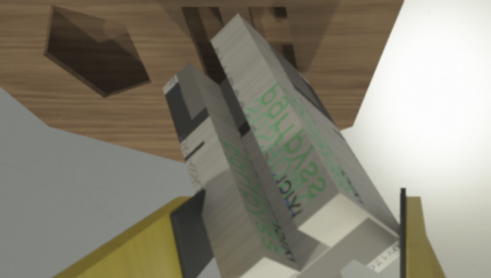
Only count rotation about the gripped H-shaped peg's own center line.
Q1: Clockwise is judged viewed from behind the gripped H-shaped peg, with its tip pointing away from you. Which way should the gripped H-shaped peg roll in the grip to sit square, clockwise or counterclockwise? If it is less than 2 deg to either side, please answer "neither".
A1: clockwise
